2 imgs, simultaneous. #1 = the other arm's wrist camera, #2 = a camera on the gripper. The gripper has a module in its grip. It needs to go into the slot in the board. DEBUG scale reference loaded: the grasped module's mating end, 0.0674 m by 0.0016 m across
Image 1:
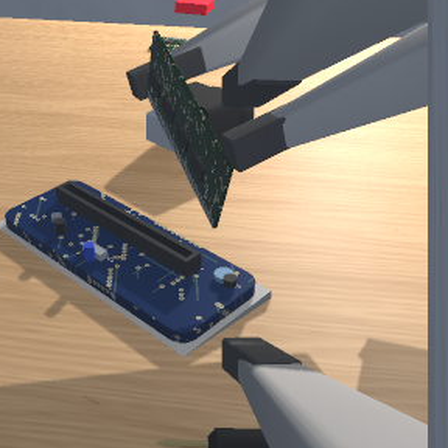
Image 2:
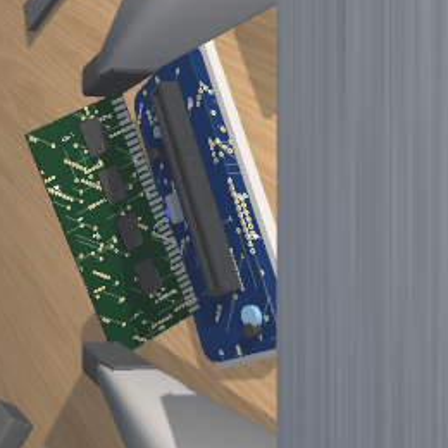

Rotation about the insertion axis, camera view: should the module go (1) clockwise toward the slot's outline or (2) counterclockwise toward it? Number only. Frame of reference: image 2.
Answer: 2

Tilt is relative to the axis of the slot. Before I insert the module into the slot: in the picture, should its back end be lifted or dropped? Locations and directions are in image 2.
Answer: Lifted

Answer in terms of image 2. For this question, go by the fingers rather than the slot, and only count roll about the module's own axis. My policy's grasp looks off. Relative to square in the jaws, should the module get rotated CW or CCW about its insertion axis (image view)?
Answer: CCW

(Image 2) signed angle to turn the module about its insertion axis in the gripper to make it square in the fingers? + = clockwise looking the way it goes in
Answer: -4°

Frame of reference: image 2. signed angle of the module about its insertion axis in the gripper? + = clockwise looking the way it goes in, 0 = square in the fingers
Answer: +4°

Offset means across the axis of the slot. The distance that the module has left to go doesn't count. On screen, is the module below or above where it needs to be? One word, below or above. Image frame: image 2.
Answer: below

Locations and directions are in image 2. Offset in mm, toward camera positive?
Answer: 22 mm

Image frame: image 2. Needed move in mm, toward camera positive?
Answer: -22 mm

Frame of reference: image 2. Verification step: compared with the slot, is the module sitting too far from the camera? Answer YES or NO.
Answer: NO
